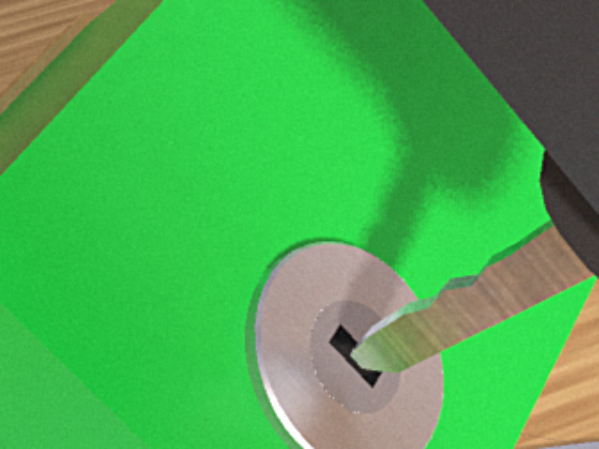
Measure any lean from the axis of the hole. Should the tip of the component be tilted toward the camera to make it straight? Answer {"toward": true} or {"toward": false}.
{"toward": false}
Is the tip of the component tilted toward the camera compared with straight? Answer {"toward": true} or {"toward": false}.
{"toward": true}
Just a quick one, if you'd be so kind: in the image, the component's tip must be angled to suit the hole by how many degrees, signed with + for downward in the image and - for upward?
-4°
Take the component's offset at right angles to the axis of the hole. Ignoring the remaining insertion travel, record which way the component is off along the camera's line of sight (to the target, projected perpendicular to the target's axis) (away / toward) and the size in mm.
Toward, 4 mm
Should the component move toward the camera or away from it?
away
